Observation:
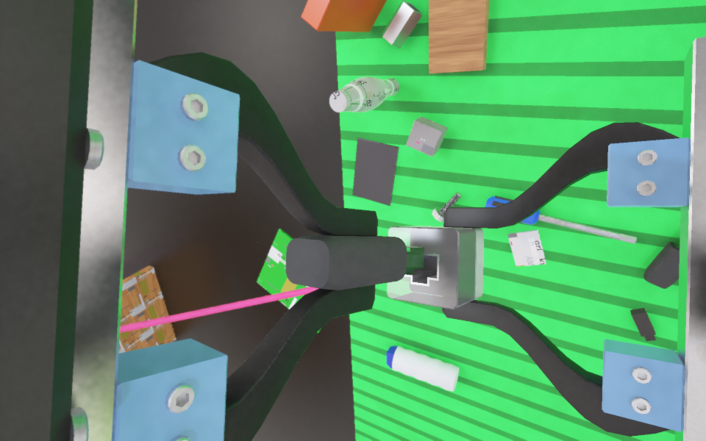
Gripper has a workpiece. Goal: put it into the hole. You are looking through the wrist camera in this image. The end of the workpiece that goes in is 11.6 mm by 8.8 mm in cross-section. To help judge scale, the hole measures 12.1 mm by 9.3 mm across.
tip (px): (408, 256)
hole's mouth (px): (420, 265)
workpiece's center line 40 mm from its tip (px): (325, 261)
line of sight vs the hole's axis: 28°
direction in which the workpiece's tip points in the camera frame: [0.64, 0.04, 0.77]
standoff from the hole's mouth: 1.3 mm
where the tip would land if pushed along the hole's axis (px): (410, 255)
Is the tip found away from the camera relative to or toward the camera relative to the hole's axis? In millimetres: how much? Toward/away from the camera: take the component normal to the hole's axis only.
away, 2.8 mm
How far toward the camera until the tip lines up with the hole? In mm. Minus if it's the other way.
2.8
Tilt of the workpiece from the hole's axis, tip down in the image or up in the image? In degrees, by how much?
down, 2°
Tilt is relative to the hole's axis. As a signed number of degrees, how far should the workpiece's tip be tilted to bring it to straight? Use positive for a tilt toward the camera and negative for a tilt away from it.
-2°
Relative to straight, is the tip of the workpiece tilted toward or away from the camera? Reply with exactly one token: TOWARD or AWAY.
TOWARD
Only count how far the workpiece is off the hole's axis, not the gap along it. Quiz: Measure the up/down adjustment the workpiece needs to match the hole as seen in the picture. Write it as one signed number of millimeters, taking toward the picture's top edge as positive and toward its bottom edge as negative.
-3.7 mm
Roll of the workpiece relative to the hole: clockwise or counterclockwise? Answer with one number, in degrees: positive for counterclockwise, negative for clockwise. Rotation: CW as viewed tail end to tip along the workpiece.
0
